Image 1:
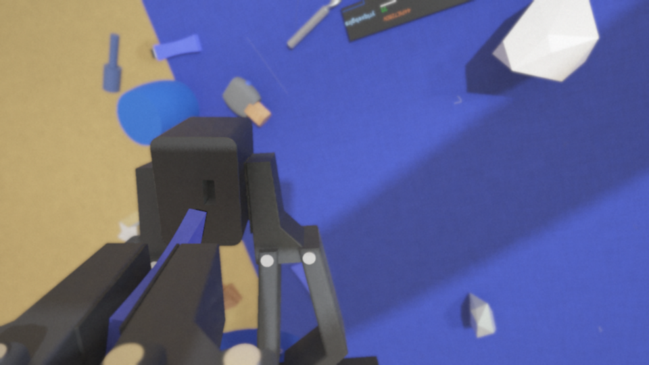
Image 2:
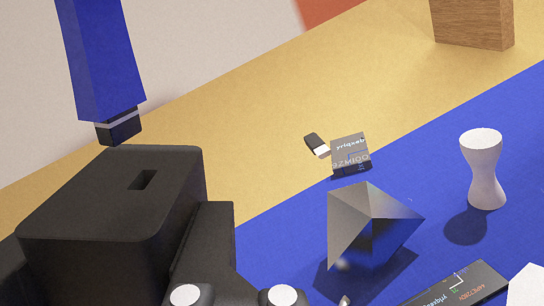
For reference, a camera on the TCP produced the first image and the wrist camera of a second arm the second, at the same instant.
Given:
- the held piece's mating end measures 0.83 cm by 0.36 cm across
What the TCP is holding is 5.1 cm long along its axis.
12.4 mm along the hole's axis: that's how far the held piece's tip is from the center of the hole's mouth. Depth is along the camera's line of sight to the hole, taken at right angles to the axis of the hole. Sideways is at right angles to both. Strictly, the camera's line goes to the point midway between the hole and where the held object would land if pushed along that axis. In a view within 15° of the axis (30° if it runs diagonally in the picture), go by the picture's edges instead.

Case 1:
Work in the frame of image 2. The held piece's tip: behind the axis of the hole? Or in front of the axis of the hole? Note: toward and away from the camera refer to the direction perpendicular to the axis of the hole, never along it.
in front

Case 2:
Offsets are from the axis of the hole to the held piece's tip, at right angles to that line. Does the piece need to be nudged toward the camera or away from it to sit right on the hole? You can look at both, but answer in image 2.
Away from it

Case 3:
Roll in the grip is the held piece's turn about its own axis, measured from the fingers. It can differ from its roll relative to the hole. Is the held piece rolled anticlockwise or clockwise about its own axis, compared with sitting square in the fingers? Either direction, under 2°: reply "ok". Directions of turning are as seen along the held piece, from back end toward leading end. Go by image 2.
clockwise

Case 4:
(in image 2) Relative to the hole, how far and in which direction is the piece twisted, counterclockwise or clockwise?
It's twisted 14° clockwise.

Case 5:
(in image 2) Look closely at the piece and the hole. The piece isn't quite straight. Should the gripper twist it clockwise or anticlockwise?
anticlockwise

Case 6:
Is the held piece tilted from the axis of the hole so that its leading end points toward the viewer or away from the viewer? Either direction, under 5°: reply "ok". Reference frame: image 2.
ok
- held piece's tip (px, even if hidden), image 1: [199, 221]
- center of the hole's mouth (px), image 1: [209, 192]
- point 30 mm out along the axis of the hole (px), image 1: [179, 236]
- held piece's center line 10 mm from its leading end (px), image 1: [190, 237]
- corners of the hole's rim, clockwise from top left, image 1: [201, 180], [214, 180], [216, 205], [204, 205]
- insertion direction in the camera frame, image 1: [-0.04, -0.33, 0.94]
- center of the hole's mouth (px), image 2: [143, 179]
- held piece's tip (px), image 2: [122, 137]
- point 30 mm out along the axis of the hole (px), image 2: [113, 41]
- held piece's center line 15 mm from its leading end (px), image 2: [103, 60]
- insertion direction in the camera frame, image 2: [0.01, 0.89, 0.45]
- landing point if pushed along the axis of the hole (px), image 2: [134, 190]
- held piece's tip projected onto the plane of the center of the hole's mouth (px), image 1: [209, 205]
